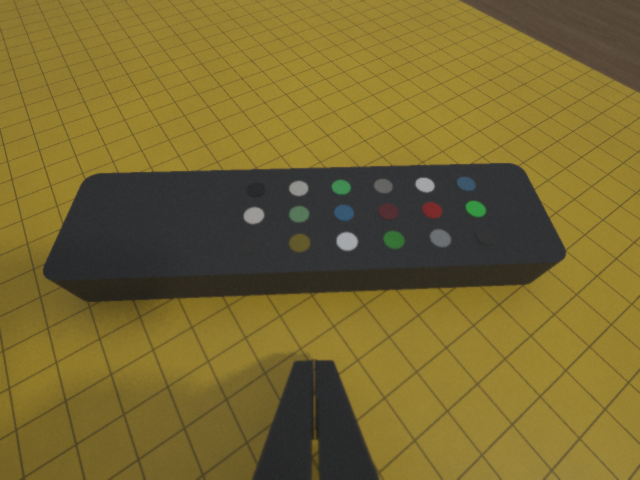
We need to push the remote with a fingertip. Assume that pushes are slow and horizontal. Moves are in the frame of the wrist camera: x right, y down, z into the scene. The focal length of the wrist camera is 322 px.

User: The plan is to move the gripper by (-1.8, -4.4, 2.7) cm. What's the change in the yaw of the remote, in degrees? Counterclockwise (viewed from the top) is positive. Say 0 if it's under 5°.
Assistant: -18

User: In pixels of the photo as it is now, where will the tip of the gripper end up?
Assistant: (269, 222)

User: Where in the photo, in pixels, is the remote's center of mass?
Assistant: (310, 228)

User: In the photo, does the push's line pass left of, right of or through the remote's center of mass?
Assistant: Left of it

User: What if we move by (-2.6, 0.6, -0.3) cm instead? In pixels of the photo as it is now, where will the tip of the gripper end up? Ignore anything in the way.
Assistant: (224, 388)

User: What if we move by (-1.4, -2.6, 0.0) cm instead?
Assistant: (269, 278)
